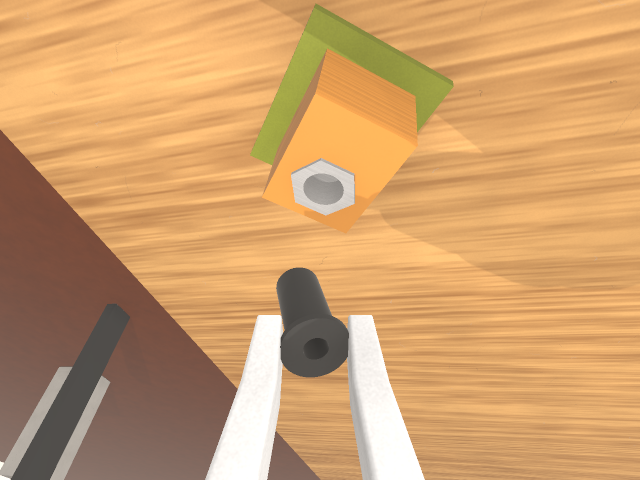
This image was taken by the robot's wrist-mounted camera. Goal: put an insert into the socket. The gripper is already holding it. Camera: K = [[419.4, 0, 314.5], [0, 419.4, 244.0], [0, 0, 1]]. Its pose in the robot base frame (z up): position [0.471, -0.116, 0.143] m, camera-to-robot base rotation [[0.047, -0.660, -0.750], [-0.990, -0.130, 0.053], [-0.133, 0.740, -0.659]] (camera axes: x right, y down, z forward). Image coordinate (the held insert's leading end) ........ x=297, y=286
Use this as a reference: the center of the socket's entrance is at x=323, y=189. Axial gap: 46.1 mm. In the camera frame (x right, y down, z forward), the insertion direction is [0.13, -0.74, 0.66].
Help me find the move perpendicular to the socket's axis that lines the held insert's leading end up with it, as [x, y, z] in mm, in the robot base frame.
[2.2, -2.8, 0.0]

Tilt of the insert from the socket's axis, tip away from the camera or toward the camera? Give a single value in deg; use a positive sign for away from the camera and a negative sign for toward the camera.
26

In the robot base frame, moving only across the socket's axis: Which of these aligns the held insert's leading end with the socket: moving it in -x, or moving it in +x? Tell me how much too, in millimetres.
2.2 mm +x

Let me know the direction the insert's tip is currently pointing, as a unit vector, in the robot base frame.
[-0.40, 0.29, -0.87]

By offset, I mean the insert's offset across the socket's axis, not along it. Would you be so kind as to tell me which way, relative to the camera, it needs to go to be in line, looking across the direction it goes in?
Toward the camera

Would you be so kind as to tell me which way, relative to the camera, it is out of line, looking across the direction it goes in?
Away from the camera

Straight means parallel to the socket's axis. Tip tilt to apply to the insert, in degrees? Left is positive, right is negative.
-14°

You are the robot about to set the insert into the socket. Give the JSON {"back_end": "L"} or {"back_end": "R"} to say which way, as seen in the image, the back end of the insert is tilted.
{"back_end": "R"}
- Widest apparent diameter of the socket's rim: 41 px
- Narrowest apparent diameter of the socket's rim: 31 px
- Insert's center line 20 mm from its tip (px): x=308, y=322
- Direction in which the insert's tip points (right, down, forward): [-0.19, -0.42, 0.89]
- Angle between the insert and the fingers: 20°
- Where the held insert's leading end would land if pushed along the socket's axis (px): x=316, y=193
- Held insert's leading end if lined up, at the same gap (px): x=306, y=283
